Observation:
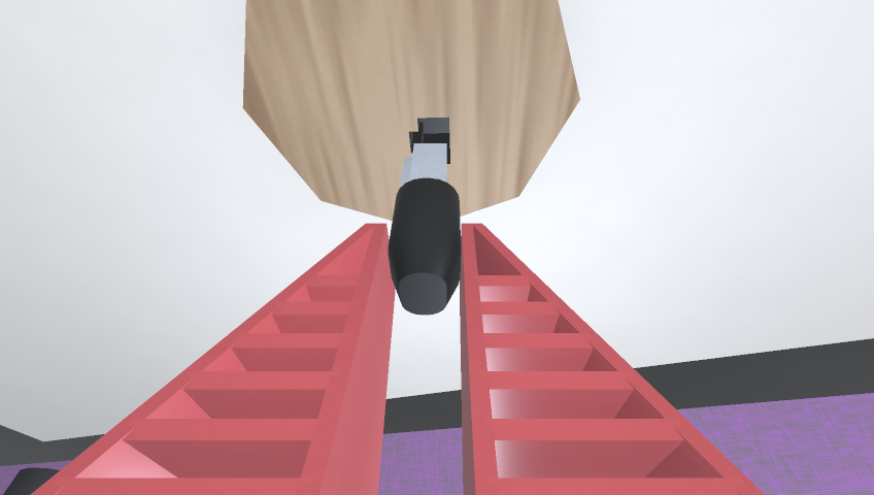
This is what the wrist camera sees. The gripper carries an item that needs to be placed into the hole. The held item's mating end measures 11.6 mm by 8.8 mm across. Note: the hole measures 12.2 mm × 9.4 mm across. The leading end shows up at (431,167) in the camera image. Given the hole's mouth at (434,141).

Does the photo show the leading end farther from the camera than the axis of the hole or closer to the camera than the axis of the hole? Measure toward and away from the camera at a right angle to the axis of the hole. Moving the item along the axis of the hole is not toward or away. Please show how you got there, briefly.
Leading end at (431,167), hole at (434,141)
Gap along the axis ≈ 11.4 mm
Pushed straight in, it lands at (432,139)
Its miss has a component of 2.4 px closer to the camera
Scale that way ≈ 3.84 px/mm
Offset = 2.4 / 3.84 = 0.6 mm
So: Closer
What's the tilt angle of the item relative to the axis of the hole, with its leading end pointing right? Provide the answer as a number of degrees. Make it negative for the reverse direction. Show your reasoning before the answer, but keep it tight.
Leading end at (431,167)
30 mm back along its center line: (424,273)
If it were straight, that would be at (425,273)
The difference has a component of 0.7 px left
At about 6.31 px/mm, that's 0.7 / 6.31 = 0.1 mm
Its rear end leans asin(0.1 / 30) = 0° that way
So: 0
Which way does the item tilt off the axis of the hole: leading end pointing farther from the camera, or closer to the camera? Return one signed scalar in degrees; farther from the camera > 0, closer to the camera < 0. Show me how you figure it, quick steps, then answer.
Leading end at (431,167)
30 mm back along its center line: (424,273)
If it were straight, that would be at (425,273)
The difference has a component of 0.0 px farther from the camera
At about 4.19 px/mm, that's 0.0 / 4.19 = 0.0 mm
Its rear end leans asin(0.0 / 30) = 0° that way
So: 0
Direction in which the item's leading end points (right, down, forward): [0.00, -0.70, 0.72]
